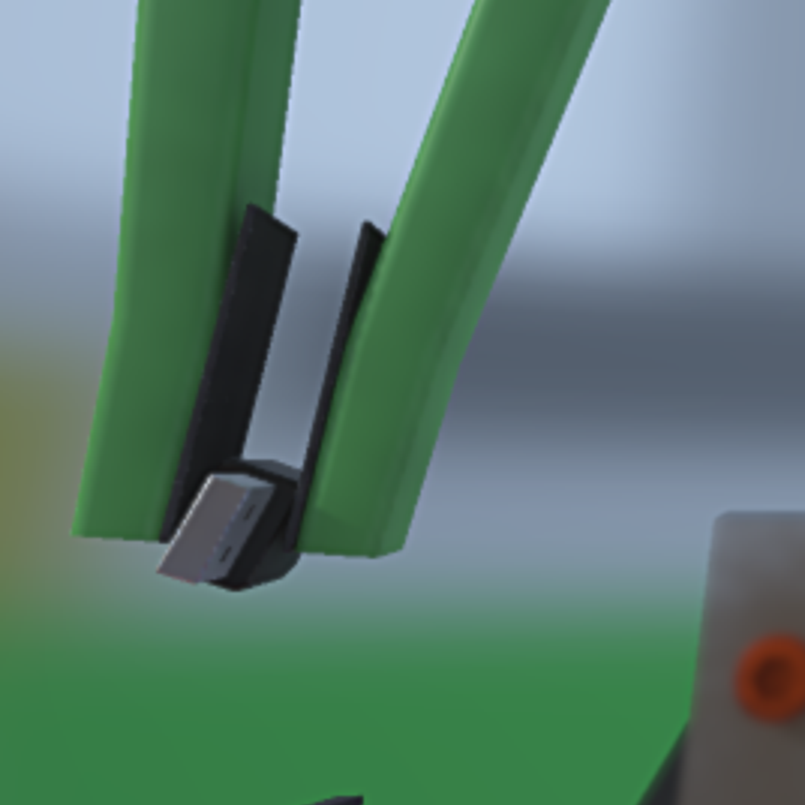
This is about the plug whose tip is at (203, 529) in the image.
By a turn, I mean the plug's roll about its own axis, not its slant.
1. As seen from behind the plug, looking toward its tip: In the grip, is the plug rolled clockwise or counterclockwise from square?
Counterclockwise
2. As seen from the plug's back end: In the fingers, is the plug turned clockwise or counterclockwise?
Counterclockwise
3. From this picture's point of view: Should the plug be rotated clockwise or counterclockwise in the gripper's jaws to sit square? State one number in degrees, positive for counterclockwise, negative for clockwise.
15
